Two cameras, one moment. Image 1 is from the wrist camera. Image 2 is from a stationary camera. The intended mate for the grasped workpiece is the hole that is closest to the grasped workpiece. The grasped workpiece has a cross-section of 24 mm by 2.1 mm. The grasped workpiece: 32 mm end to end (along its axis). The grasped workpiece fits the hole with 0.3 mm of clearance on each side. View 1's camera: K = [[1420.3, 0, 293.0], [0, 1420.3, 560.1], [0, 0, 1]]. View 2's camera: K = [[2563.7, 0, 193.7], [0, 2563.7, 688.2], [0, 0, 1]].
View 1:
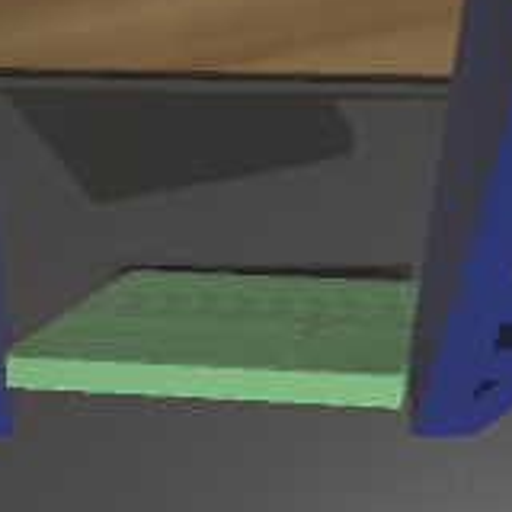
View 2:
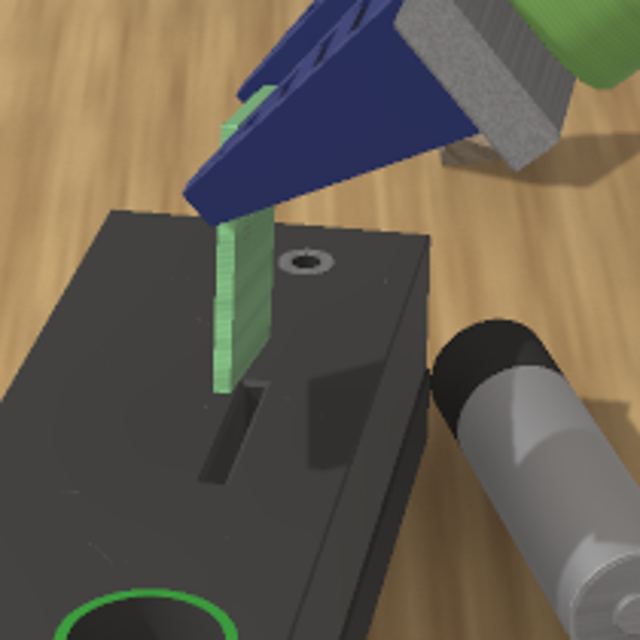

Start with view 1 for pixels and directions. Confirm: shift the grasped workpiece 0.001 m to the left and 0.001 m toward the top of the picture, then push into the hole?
Not yet. That move goes the wrong way. Swing the grasped workpiece's rear end 12 degrees to the right, pivoting on its leading end. Shift the grasped workpiece 0.001 m to the left and 0.001 m toward the bottom of the picture. Then slide it straight in.
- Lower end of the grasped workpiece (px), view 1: (280, 289)
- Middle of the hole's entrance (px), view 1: (262, 283)
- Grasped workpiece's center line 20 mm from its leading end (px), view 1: (235, 339)
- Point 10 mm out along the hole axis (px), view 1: (268, 305)
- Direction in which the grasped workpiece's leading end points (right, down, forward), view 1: [0.14, -0.35, 0.93]
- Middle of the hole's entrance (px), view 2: (234, 430)
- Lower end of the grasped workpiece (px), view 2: (242, 365)
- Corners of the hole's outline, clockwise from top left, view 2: (244, 381), (265, 383), (224, 481), (202, 479)
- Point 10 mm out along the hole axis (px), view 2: (233, 360)
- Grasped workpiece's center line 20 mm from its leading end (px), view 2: (247, 204)
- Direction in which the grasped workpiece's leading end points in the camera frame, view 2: [-0.03, 0.91, 0.42]
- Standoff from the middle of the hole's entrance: 0.010 m
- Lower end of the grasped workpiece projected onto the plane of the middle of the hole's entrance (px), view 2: (243, 434)
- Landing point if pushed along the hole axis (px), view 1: (273, 268)
